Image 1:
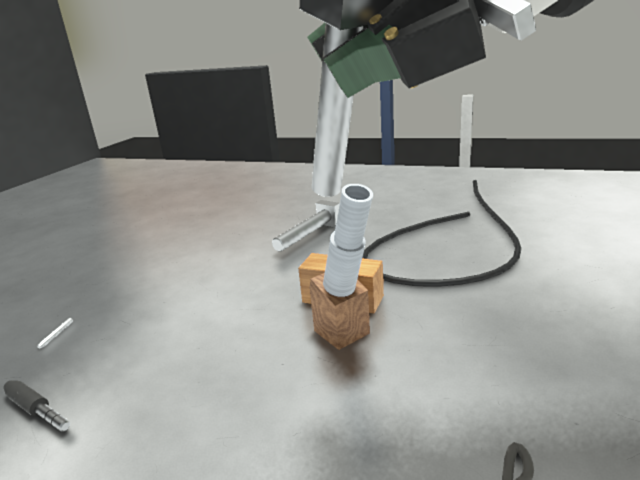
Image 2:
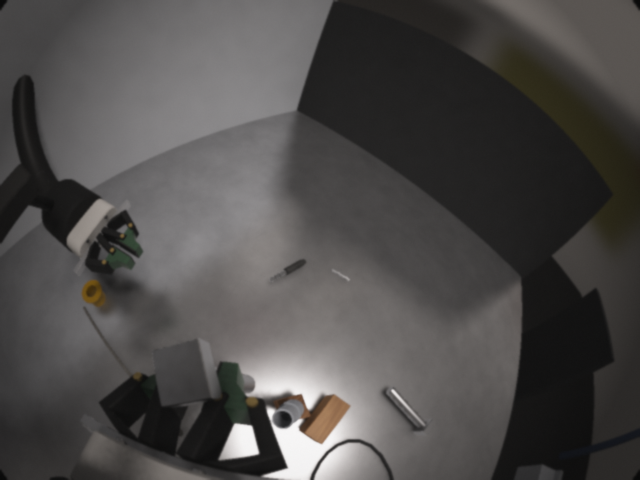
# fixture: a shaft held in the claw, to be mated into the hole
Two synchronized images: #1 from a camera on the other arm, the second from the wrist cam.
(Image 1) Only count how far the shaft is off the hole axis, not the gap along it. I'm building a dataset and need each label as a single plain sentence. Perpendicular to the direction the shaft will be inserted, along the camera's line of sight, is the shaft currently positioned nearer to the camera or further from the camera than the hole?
It is positioned nearer to the camera.

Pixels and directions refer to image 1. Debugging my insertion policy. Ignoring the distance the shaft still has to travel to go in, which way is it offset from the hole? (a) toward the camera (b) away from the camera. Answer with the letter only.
a

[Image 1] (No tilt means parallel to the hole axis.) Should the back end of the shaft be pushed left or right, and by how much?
Right, 2°

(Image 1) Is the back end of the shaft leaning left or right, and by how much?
Left, 2°

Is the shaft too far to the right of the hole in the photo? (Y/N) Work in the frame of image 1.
N

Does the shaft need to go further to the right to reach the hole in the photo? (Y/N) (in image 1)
Y

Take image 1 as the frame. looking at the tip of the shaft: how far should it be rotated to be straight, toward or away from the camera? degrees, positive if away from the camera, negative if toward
-2°

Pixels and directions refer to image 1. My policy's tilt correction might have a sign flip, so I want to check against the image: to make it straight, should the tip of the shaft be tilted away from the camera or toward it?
The tip should be tilted toward the camera.

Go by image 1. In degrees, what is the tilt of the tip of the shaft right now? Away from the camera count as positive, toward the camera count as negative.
+2°
